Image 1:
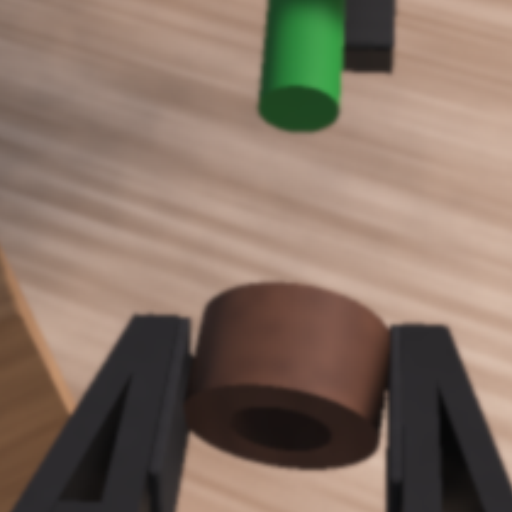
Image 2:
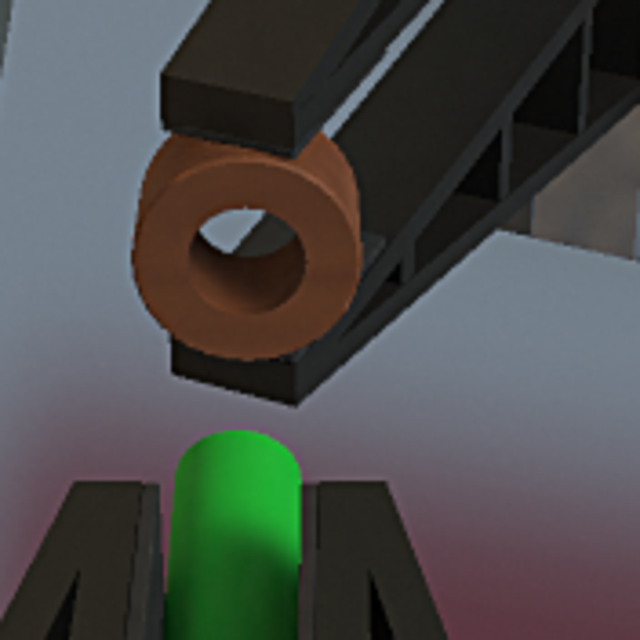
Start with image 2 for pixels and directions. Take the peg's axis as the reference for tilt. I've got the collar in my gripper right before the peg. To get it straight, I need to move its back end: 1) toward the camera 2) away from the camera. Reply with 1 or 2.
1

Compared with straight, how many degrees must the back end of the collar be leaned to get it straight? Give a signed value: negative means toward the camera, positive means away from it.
-6°

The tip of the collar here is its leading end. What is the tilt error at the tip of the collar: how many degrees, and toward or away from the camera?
6° toward the camera

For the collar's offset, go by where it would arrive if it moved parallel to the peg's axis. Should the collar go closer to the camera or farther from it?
Farther

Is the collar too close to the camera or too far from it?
Too close
